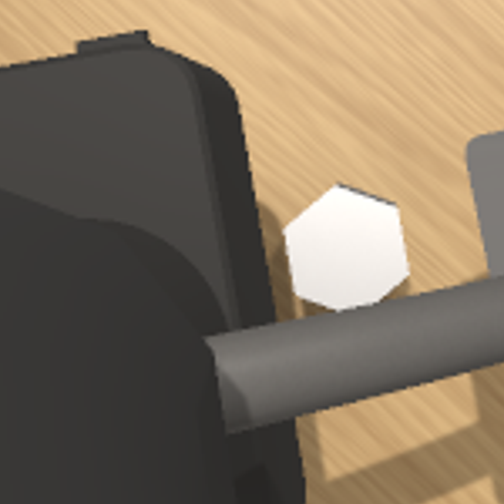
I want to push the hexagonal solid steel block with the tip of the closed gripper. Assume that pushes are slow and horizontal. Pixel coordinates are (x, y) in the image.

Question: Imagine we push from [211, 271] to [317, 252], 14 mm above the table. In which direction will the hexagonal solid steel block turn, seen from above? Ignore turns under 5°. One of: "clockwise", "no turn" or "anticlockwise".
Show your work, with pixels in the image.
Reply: In the image, it goes mostly right.
The center of mass is at [348, 247].
The push's line passes through the center of mass.
Pushing right, through the center of mass, slides it with almost no turn.
Answer: no turn
